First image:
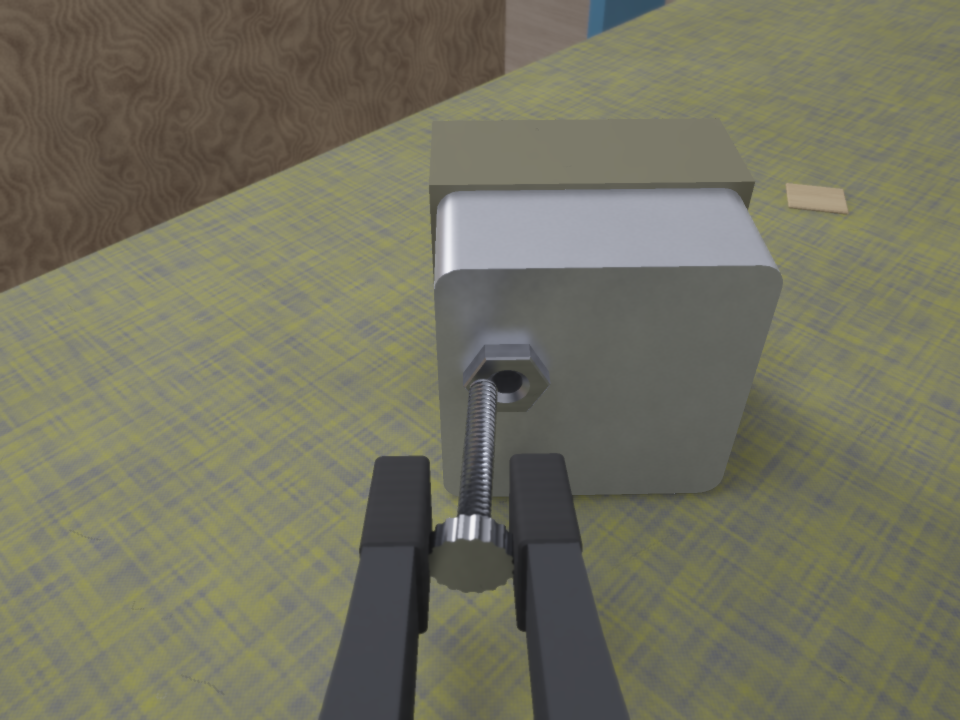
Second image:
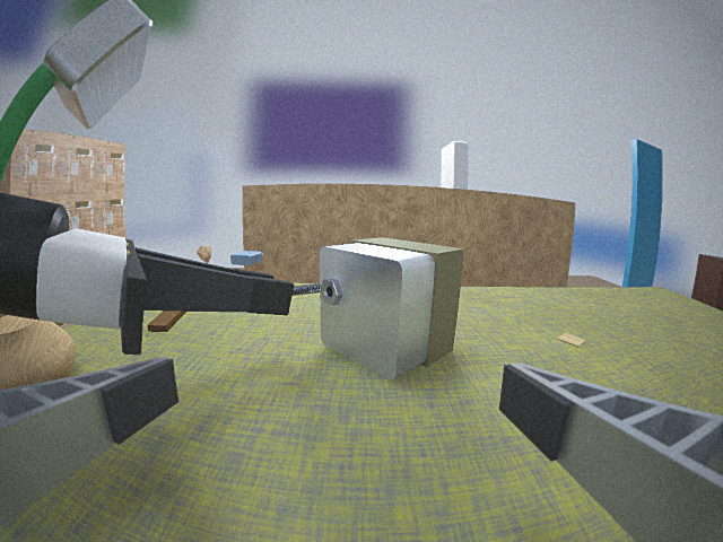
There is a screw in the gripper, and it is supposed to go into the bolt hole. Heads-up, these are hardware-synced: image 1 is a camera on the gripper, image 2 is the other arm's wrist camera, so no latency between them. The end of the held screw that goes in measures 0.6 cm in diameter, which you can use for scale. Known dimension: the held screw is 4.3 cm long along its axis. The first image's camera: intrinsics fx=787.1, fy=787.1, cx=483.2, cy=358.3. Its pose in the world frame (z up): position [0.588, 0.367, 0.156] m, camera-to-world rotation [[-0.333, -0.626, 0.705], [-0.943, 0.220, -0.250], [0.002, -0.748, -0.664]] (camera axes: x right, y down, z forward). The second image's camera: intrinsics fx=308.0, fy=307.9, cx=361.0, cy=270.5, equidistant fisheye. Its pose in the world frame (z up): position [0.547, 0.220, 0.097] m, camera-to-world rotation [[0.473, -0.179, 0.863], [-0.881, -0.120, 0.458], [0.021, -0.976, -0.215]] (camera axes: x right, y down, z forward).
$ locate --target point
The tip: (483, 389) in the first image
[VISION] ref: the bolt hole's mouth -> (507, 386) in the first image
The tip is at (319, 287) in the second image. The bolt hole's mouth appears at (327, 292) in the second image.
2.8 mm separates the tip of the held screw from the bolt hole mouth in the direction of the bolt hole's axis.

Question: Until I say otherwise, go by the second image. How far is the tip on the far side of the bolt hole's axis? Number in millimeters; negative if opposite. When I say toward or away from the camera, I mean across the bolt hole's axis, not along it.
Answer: 4
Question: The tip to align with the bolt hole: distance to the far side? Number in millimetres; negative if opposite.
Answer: -4
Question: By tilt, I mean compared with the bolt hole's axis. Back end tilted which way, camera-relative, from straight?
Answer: Away from the camera.
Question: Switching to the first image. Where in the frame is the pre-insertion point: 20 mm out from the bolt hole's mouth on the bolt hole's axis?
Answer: (512, 460)
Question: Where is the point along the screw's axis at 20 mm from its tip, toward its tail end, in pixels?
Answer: (478, 460)
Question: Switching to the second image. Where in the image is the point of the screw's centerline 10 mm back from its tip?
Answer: (305, 289)
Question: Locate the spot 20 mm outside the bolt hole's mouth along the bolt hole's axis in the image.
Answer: (300, 298)
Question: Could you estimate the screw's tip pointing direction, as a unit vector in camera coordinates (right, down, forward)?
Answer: [0.77, -0.07, 0.64]
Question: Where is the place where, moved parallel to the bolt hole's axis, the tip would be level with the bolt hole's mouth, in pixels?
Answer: (323, 287)
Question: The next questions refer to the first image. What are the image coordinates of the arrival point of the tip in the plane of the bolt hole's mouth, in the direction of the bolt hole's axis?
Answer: (483, 379)
